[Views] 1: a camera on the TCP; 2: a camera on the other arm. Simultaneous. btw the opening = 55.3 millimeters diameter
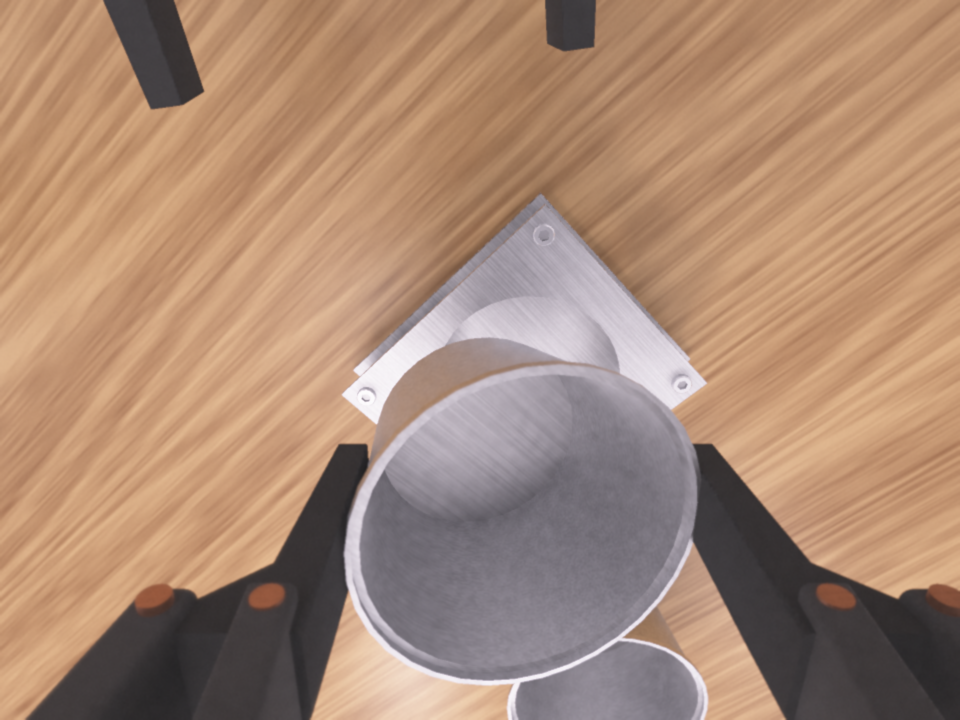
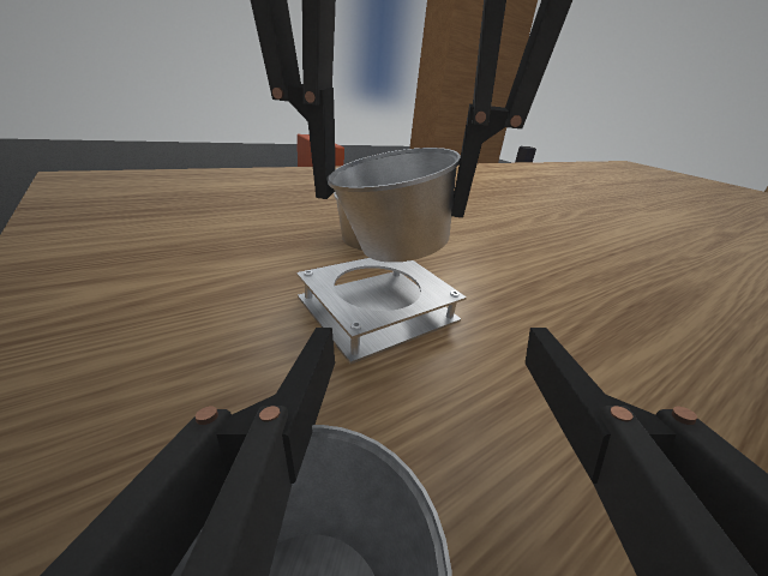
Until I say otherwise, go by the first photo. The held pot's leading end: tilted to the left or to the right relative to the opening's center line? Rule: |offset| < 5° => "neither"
left
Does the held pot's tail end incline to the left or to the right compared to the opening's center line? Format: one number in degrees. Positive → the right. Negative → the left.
15
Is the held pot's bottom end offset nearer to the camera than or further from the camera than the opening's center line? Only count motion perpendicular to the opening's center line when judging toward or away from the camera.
nearer
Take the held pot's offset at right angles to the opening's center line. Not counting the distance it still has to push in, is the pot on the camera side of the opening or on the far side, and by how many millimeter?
On the camera side, 4.5 mm.
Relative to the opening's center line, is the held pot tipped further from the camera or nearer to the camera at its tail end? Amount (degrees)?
nearer, 4°
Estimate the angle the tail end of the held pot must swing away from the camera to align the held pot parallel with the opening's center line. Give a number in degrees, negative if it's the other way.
4
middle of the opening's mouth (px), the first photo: (528, 383)
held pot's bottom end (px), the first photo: (478, 434)
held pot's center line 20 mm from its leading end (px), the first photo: (501, 476)
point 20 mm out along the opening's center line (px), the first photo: (531, 416)
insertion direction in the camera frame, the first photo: [0.02, -0.42, 0.91]
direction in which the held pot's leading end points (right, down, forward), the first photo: [-0.24, -0.34, 0.91]
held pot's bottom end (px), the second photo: (405, 240)
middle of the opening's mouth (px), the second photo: (378, 285)
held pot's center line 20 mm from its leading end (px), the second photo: (400, 207)
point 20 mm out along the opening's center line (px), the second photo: (380, 257)
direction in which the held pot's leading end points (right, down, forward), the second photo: [0.15, 0.84, 0.53]
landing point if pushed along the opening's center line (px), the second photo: (398, 292)
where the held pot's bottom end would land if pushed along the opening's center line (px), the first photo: (481, 371)
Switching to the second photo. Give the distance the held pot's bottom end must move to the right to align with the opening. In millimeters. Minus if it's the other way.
-13.5
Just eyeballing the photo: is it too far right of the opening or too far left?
It's too far right.
